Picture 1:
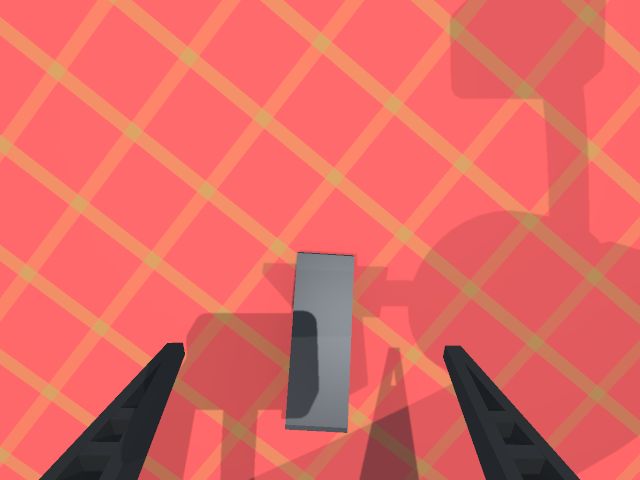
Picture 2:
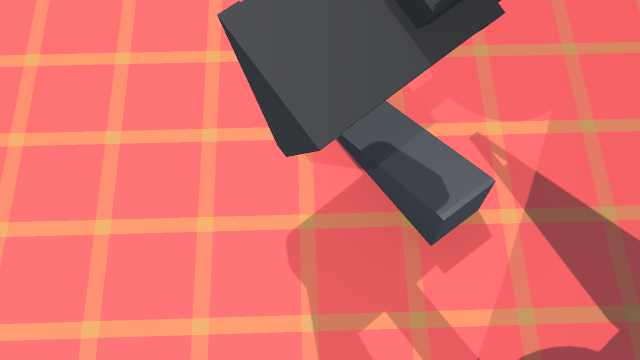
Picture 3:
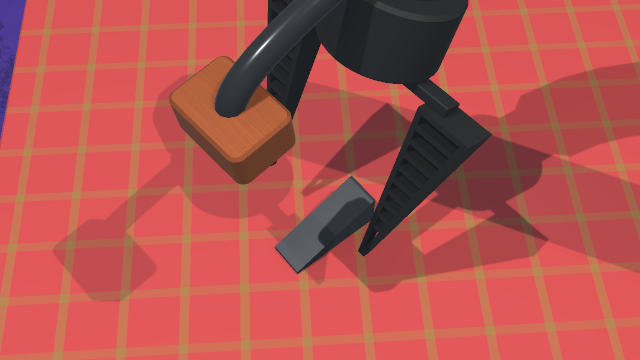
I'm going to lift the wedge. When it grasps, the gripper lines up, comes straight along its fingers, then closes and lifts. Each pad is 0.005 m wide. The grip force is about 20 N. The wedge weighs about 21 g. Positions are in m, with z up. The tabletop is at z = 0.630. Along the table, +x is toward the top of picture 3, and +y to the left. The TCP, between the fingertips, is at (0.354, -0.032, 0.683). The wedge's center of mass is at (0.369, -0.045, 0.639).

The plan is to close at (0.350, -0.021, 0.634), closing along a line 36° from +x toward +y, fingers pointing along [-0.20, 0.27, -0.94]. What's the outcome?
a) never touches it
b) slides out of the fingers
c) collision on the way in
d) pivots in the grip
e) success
e
